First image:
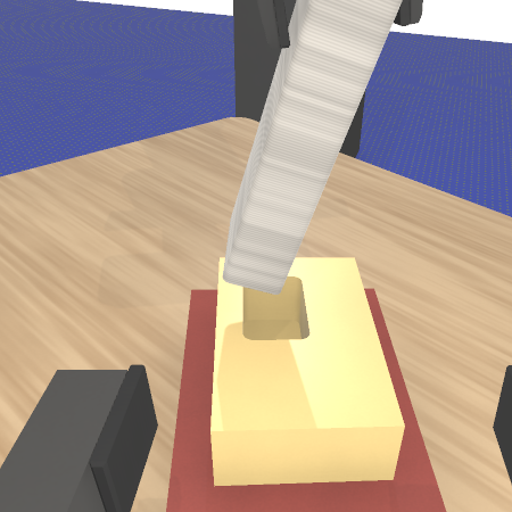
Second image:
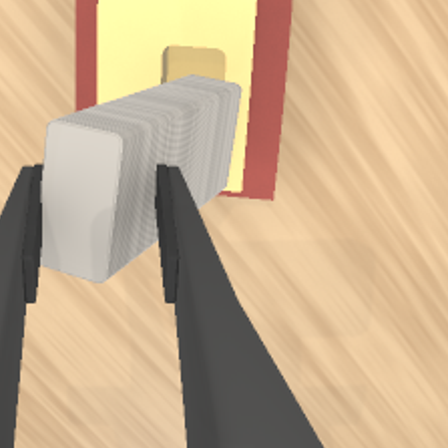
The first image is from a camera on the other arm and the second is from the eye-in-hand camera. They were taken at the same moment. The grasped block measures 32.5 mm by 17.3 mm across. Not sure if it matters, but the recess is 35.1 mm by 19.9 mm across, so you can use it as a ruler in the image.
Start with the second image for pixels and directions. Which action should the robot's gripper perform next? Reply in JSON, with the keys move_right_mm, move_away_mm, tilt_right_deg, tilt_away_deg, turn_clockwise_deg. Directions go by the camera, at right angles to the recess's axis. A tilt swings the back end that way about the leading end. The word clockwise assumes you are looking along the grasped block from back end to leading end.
{"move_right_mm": -6.8, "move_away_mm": -2.8, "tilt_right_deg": 17, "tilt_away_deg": 6, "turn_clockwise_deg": -3}

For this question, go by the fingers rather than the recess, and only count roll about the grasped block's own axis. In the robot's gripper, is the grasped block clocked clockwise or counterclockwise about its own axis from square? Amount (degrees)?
7° clockwise

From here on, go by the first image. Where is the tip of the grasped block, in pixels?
(254, 254)

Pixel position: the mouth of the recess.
(274, 305)

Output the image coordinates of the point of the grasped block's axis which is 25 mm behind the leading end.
(278, 185)

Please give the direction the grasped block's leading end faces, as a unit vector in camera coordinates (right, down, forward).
[-0.32, 0.66, 0.68]

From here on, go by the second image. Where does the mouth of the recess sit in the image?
(191, 100)

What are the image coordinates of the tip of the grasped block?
(207, 132)

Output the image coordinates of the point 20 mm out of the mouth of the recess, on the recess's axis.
(185, 122)

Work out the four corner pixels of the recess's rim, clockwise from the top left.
(162, 44), (226, 49), (219, 154), (158, 149)

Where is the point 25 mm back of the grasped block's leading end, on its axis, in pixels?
(177, 148)

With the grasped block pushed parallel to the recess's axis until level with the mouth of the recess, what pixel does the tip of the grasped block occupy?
(210, 113)

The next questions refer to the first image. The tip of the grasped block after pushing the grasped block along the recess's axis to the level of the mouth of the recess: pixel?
(254, 299)

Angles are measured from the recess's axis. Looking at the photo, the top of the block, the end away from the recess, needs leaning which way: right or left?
left

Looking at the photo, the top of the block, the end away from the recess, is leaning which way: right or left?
right
